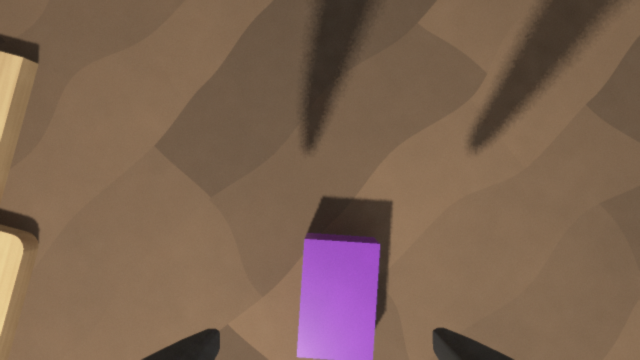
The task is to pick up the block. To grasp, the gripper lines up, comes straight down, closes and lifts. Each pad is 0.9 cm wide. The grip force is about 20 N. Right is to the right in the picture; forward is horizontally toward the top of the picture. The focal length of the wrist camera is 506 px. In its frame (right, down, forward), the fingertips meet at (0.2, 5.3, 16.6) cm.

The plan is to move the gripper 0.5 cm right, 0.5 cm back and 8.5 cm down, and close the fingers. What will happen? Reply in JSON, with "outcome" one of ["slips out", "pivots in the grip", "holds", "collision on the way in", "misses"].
{"outcome": "holds"}
